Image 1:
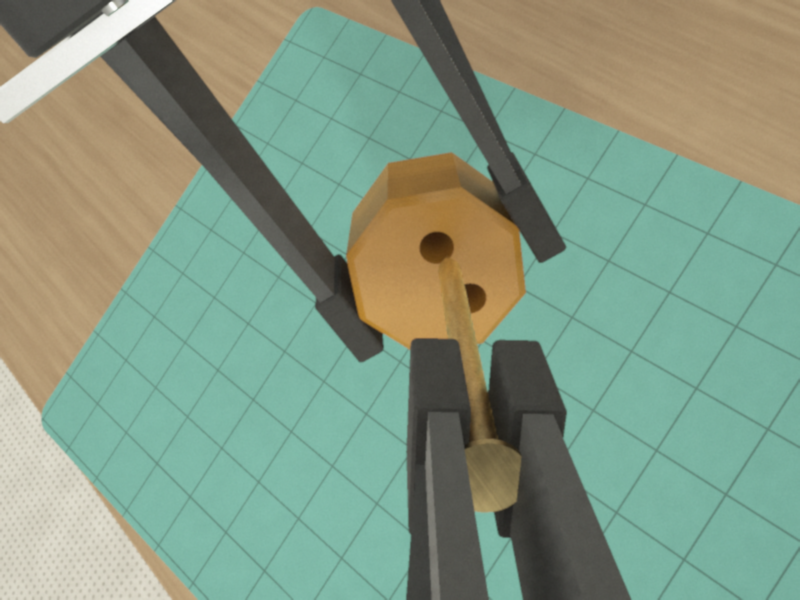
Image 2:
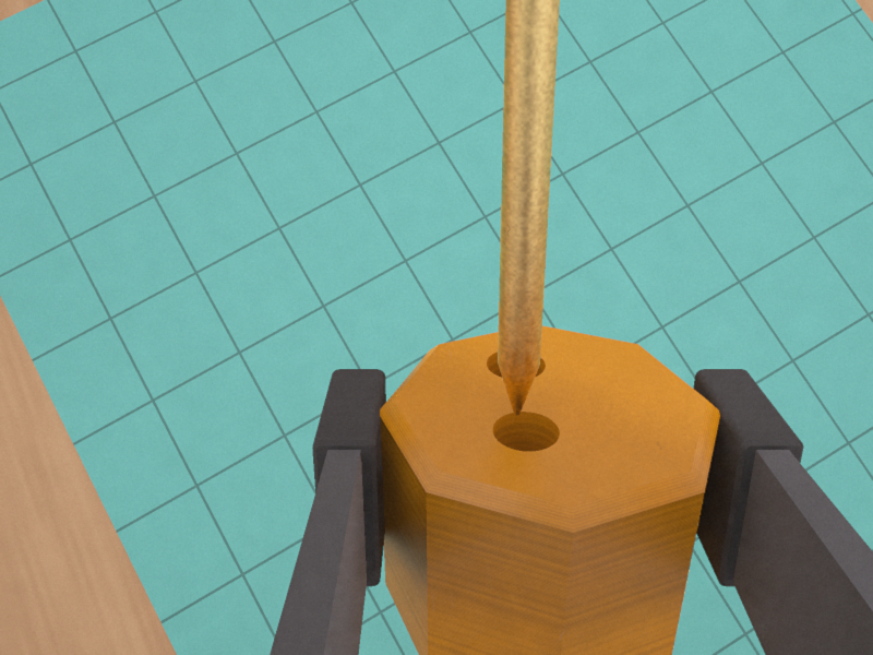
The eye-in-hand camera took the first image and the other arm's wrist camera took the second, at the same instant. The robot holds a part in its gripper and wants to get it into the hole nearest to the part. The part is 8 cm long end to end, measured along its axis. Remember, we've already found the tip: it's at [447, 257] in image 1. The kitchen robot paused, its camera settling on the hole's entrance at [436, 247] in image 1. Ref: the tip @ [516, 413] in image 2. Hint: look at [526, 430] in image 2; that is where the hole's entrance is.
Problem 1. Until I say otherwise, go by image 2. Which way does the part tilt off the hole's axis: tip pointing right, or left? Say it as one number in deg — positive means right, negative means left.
1

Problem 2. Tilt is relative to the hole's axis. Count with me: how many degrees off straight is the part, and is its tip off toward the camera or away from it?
2 degrees, away from the camera.

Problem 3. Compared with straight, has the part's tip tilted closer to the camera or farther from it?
Farther from the camera.

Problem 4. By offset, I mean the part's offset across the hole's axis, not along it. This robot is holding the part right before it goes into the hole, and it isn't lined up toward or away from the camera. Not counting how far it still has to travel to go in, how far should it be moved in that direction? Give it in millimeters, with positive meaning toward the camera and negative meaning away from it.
+3 mm

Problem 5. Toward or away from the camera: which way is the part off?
Away from the camera
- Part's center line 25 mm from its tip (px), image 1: [455, 303]
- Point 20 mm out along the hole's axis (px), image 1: [441, 284]
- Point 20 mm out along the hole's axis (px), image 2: [535, 276]
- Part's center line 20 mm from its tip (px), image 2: [522, 264]
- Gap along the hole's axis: 0 mm
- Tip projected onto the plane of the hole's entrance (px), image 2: [516, 414]
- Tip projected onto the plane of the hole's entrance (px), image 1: [447, 257]

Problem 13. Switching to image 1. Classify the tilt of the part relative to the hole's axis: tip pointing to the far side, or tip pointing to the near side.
Far side

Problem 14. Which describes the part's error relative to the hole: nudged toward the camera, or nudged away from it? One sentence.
It's nudged away from the camera.

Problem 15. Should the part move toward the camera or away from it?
toward
